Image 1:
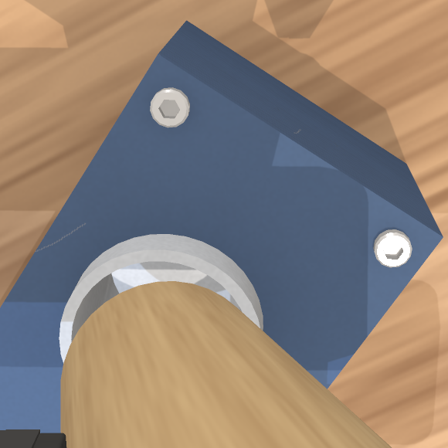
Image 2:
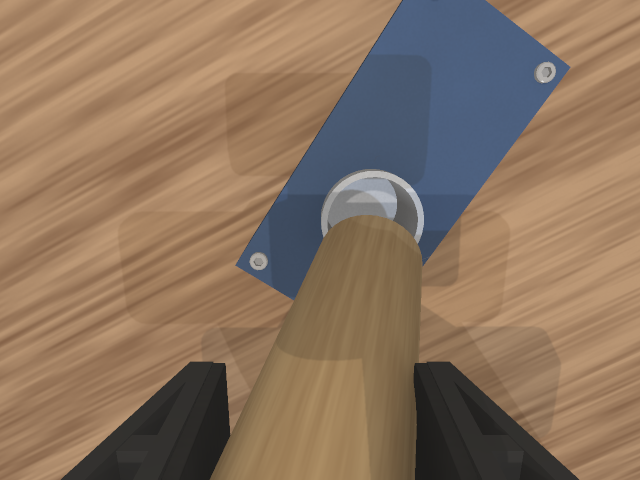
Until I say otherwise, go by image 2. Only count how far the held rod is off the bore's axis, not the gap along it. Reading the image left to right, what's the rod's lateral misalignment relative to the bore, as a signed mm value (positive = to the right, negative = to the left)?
-3.1 mm

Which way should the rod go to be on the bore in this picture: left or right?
right

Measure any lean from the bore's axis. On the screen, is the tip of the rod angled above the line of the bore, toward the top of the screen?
Yes

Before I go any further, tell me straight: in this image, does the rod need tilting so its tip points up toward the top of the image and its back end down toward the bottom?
No

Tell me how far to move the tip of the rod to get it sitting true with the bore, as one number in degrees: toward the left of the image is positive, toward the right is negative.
14°

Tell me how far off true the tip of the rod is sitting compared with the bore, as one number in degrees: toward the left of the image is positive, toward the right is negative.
-14°

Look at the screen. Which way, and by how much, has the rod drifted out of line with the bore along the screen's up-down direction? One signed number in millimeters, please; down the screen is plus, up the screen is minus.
+5.1 mm
